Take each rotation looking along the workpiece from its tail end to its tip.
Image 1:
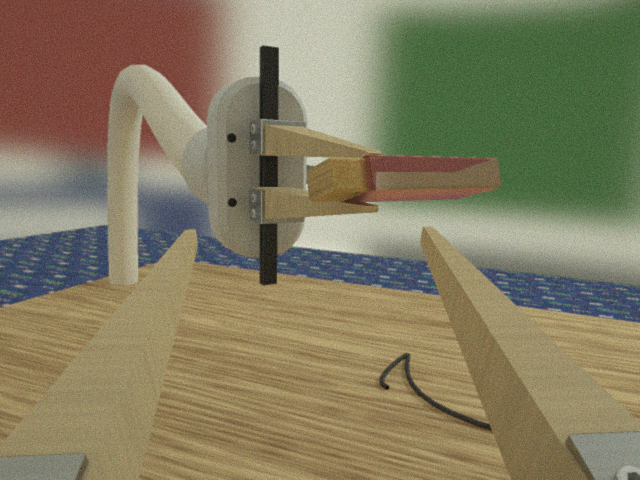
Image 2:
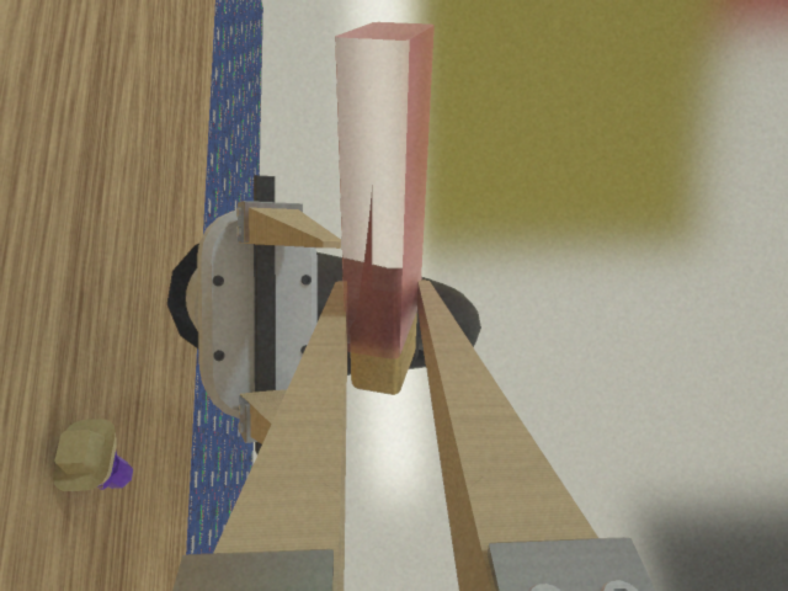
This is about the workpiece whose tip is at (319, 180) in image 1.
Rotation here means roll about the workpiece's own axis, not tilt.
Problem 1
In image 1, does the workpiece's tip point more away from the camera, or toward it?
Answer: Toward

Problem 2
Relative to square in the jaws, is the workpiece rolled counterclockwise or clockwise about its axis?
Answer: Clockwise

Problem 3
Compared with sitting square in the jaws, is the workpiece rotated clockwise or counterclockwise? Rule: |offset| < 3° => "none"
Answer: Clockwise
